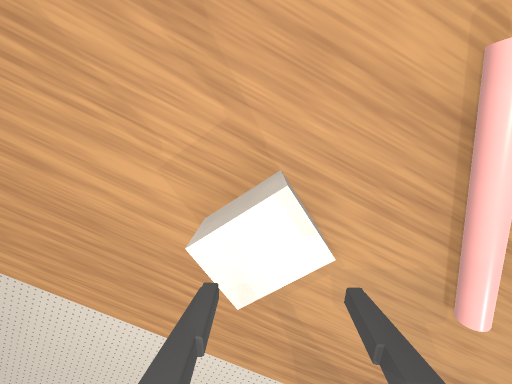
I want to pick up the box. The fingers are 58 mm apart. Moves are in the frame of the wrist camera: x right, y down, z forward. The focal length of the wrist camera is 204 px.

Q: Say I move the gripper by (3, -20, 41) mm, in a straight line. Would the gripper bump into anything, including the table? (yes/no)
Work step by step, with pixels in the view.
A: Path of the gripper's tip: (281, 292) to (277, 232)
Height above the table: 65 mm to 20 mm
After 25 mm, a finger hits the box at (226, 247).
Answer: yes

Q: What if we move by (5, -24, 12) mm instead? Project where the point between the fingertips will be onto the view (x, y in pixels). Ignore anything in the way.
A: (287, 235)

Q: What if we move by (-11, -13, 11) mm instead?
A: (257, 257)
